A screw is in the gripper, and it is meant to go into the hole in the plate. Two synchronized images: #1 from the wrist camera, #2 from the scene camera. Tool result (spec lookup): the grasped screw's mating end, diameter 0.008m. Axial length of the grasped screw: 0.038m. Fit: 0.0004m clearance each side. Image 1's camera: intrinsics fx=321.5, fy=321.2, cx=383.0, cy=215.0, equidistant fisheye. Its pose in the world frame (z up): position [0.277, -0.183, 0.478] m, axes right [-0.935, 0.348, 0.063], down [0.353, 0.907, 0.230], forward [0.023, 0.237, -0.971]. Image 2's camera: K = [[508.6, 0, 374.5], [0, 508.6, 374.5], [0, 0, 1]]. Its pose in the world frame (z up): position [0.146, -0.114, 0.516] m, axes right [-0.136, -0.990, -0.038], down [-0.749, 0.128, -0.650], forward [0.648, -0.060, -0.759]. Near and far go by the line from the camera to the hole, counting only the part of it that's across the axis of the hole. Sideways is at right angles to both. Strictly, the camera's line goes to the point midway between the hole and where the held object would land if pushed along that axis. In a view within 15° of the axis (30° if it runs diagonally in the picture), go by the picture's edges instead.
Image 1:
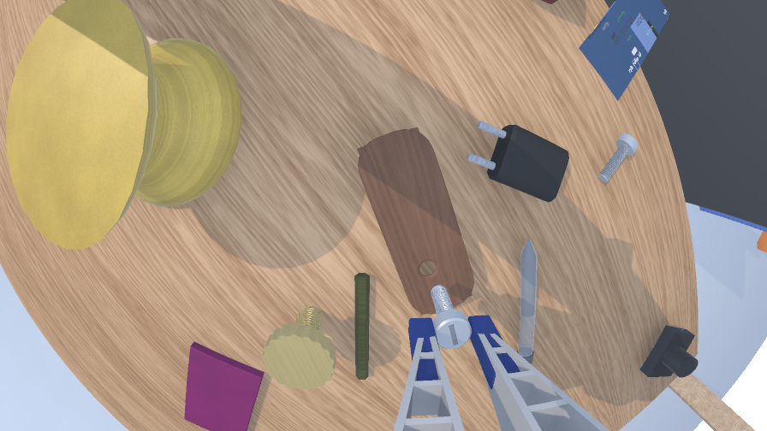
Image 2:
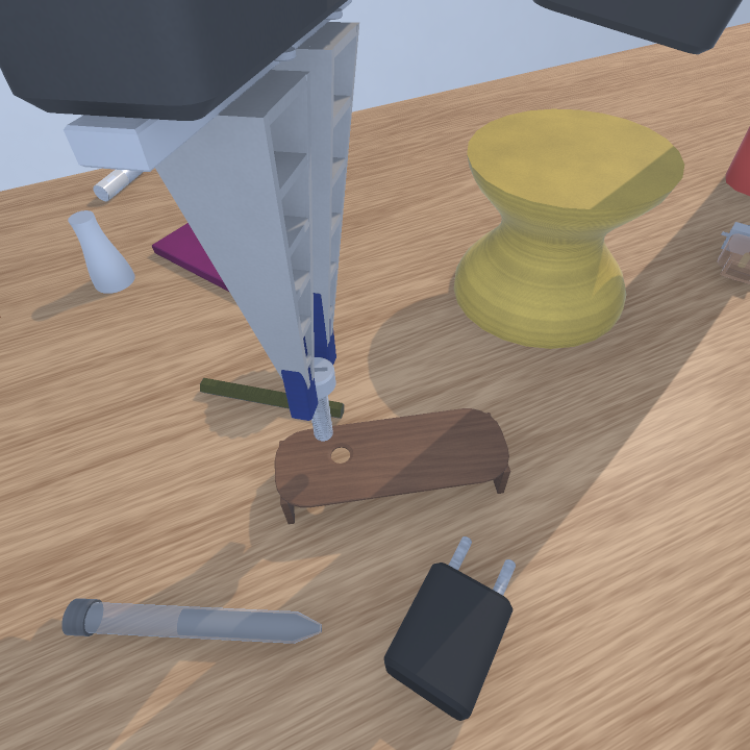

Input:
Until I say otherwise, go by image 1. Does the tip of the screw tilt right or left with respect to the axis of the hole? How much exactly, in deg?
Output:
right, 3 degrees

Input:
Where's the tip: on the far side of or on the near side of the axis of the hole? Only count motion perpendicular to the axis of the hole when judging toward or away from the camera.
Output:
far side
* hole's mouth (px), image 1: x=427, y=269
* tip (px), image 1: x=438, y=291
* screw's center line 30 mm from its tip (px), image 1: x=449, y=323
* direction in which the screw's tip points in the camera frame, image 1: [0.00, -0.23, 0.97]
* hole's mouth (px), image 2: x=340, y=453
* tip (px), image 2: x=323, y=434
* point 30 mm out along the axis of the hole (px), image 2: x=333, y=414
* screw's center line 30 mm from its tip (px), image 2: x=316, y=385
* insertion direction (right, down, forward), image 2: [0.04, 0.65, 0.76]
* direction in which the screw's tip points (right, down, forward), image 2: [0.03, 0.70, 0.72]
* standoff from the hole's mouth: 17.7 mm
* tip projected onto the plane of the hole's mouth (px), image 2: x=328, y=456
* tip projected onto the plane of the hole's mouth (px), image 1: x=431, y=277
